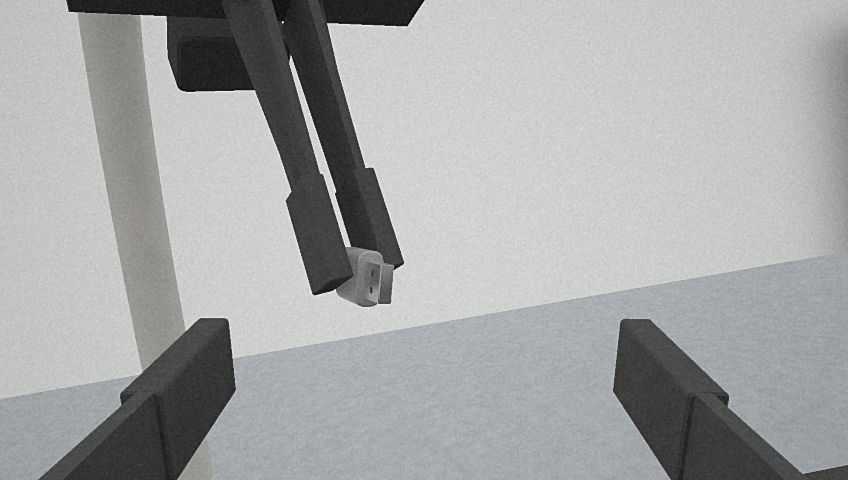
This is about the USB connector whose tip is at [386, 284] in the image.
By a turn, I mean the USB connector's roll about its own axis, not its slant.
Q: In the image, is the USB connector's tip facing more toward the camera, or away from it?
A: Toward
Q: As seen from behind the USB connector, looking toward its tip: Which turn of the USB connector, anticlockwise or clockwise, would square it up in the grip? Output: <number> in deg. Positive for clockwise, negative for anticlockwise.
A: 13
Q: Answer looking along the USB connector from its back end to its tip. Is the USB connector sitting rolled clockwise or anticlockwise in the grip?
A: Anticlockwise
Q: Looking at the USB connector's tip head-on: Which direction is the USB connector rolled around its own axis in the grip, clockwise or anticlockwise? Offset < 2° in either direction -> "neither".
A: Clockwise
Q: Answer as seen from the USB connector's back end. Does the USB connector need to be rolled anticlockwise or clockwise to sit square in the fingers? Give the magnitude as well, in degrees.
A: Clockwise, 13°
